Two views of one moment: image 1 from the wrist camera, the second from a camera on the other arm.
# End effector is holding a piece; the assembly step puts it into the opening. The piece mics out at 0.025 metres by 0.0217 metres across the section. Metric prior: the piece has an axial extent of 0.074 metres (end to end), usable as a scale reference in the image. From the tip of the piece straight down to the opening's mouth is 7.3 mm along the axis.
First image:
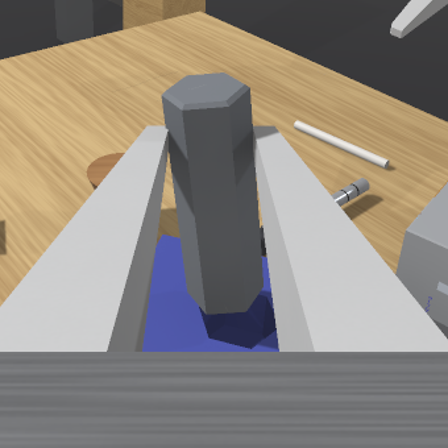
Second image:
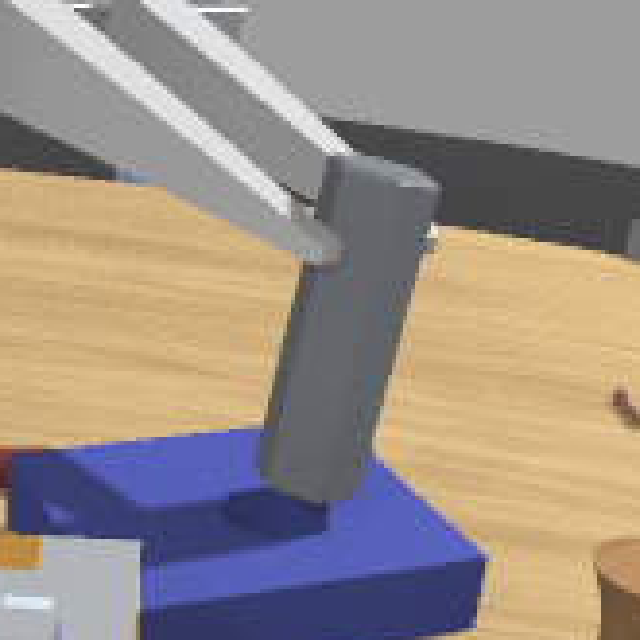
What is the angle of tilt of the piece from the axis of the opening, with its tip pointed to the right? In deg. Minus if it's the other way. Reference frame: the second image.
-6.8

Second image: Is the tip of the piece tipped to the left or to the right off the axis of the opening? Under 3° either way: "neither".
Left
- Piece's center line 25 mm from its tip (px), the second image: (330, 380)
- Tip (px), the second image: (304, 483)
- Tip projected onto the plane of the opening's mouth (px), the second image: (300, 513)
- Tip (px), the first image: (225, 292)

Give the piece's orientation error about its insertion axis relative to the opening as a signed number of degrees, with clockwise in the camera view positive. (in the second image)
-16.0°

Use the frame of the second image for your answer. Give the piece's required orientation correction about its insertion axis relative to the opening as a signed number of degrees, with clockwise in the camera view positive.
16.0°
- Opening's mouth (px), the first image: (238, 316)
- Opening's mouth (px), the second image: (275, 512)

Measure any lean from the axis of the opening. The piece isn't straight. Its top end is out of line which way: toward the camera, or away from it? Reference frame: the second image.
away
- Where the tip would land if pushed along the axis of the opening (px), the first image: (224, 308)
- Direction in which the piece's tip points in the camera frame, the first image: [0.09, 0.90, 0.42]
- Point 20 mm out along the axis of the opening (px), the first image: (243, 269)
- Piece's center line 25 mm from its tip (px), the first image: (219, 229)

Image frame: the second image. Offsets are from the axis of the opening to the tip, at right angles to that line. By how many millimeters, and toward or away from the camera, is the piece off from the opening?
1.1 mm away from the camera.

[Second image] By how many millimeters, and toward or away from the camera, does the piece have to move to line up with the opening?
1.1 mm toward the camera.
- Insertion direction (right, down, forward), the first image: [-0.05, 0.89, 0.46]
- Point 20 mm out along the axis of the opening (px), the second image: (285, 431)

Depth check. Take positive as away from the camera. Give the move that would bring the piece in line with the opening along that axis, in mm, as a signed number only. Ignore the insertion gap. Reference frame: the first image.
-2.8

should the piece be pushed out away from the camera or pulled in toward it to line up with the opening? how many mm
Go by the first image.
pulled in toward the camera, 2.8 mm
